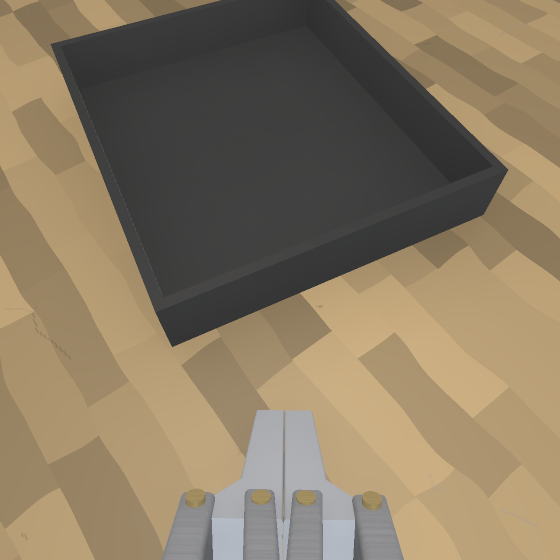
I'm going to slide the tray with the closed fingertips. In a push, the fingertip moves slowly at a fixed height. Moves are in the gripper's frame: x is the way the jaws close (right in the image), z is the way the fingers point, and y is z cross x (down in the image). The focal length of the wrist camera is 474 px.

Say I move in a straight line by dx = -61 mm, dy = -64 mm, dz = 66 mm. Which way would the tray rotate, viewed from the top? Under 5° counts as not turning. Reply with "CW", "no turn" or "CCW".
CW

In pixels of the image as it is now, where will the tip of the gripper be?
(142, 208)
